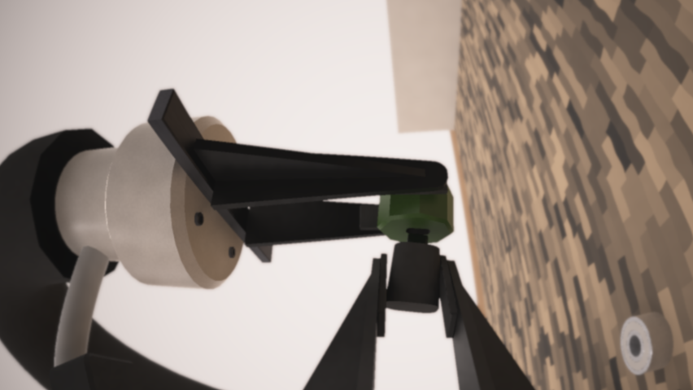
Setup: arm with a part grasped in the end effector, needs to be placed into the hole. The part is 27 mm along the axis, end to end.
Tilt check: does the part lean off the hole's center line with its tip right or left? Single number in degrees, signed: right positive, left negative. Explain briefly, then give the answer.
Tip at (417, 236)
20 mm back along its center line: (413, 289)
If it were straight, that would be at (415, 289)
The difference has a component of 2.8 px left
At about 2.89 px/mm, that's 2.8 / 2.89 = 1.0 mm
Its rear end leans asin(1.0 / 20) = 3° that way, so its tip points right
Answer: 3
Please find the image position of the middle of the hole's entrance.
(418, 231)
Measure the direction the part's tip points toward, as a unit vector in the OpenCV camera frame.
[0.11, -0.89, 0.45]
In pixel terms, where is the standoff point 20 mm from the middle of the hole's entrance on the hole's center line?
(416, 284)
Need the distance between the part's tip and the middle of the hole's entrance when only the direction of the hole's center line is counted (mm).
1.8
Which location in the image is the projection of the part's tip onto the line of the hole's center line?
(417, 235)
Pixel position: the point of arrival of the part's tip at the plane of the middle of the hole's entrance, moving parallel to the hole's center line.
(418, 231)
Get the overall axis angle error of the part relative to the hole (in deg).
3
